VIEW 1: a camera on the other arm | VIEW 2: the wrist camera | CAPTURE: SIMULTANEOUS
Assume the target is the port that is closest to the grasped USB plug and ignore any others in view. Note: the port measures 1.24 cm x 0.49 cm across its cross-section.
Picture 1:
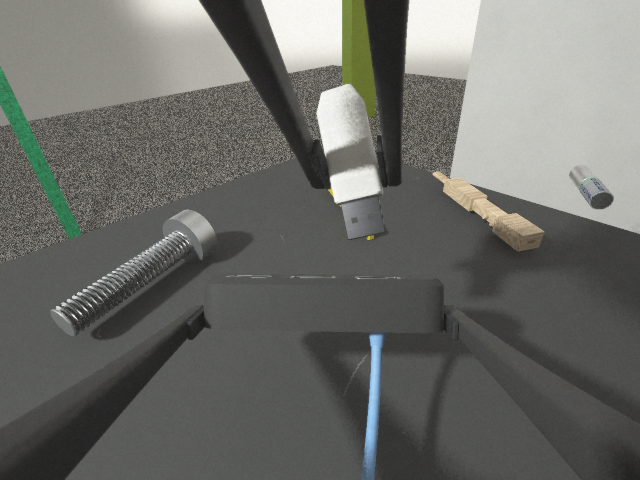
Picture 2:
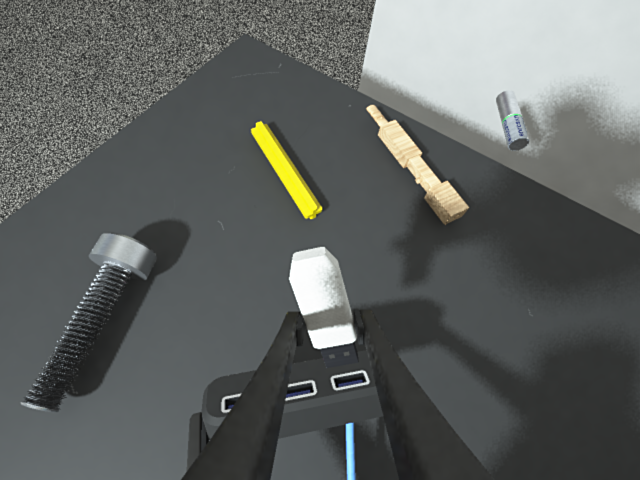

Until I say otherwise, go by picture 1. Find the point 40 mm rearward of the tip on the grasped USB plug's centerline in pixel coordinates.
[341, 114]

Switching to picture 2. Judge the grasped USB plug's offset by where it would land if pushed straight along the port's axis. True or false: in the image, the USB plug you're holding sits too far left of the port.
True

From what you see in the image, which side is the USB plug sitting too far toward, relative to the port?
The left

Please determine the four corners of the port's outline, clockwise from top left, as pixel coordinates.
[333, 378], [363, 372], [367, 382], [335, 388]

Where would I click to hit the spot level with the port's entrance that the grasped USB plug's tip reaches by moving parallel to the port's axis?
[342, 385]

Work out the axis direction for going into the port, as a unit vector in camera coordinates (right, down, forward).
[0.03, 0.87, 0.49]

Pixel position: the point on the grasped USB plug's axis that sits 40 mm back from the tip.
[315, 274]

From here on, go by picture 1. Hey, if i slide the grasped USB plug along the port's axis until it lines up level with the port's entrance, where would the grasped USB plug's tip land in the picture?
[367, 278]

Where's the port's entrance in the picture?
[377, 277]

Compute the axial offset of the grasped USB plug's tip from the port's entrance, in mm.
13.2 mm

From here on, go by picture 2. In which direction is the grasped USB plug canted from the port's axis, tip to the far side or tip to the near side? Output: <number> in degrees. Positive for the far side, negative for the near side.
+3

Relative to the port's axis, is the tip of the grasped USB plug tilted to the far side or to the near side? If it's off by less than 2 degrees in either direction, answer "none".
Far side

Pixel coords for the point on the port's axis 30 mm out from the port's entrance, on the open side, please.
[350, 320]

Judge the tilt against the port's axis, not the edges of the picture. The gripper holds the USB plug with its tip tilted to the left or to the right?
The tip is tilted to the right.

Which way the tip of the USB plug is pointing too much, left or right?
It points too much to the right.

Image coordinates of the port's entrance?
[349, 380]

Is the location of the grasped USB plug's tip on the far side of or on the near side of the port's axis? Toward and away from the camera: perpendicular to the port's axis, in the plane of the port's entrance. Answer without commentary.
Near side

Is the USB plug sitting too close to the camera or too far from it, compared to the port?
Too close

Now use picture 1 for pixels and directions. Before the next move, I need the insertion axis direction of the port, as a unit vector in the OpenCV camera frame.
[-0.01, 1.00, -0.01]

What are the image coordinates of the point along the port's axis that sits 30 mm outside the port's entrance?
[377, 184]

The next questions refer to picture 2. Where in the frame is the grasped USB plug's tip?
[342, 360]

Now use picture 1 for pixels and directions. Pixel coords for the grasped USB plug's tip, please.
[367, 236]

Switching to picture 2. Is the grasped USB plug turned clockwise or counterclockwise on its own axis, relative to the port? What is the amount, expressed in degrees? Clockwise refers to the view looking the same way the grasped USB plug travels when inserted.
Clockwise, 12 degrees

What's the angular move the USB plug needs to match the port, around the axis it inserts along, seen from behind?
12 degrees counterclockwise

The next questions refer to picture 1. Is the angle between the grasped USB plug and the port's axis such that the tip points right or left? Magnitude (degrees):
Right, 12 degrees

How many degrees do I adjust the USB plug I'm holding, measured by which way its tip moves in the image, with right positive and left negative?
-12°
